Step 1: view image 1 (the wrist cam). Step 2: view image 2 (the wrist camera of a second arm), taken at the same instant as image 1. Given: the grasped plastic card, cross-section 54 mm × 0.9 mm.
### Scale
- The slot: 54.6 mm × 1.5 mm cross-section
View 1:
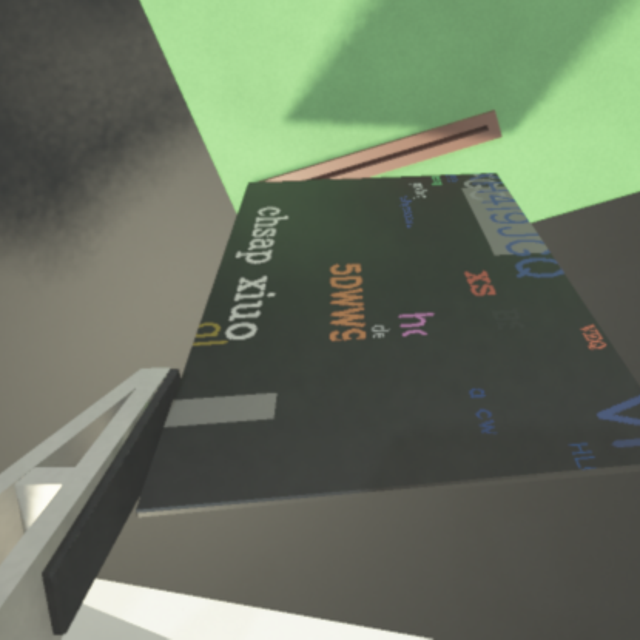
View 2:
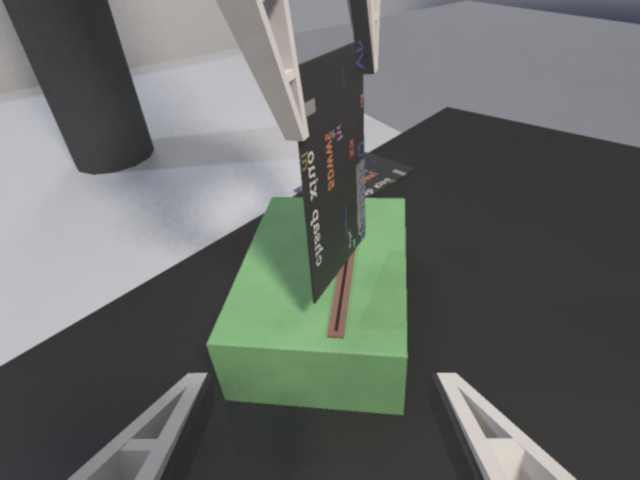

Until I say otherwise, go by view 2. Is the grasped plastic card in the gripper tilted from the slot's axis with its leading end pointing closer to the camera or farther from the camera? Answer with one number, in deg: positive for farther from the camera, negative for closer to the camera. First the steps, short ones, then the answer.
If it were straight, the grasped plastic card would be seen about 50° from end-on
It's seen about 55° from end-on
Its back end leans 55 - 50 = 5° farther from the camera, so its leading end points closer to the camera
Answer: -5
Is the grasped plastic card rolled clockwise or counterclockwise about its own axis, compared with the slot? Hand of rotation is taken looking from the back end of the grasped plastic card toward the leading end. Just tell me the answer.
Clockwise
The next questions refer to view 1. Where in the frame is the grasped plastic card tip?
(374, 178)
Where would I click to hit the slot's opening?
(375, 161)
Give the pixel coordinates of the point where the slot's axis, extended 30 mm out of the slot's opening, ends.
(371, 217)
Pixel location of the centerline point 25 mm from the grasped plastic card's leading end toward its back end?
(382, 226)
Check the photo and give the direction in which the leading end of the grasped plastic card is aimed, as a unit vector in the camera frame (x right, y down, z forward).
[-0.12, -0.34, 0.93]
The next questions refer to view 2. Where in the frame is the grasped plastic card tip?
(342, 266)
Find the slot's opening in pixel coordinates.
(342, 284)
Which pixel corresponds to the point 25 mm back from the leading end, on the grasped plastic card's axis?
(339, 215)
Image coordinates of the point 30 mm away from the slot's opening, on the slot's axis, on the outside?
(339, 229)
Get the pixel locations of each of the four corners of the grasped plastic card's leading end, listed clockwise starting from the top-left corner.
(362, 237), (364, 237), (316, 302), (314, 301)
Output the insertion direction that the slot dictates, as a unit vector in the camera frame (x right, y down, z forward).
[0.07, 0.80, 0.60]
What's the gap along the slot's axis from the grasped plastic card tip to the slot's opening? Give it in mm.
10.4 mm
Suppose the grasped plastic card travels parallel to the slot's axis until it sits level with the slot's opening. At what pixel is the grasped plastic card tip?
(343, 284)
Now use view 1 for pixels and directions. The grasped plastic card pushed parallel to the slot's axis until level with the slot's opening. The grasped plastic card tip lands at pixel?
(375, 161)
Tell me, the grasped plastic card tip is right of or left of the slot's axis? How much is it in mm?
0.2 mm right
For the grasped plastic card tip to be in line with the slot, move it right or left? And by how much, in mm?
0.2 mm left
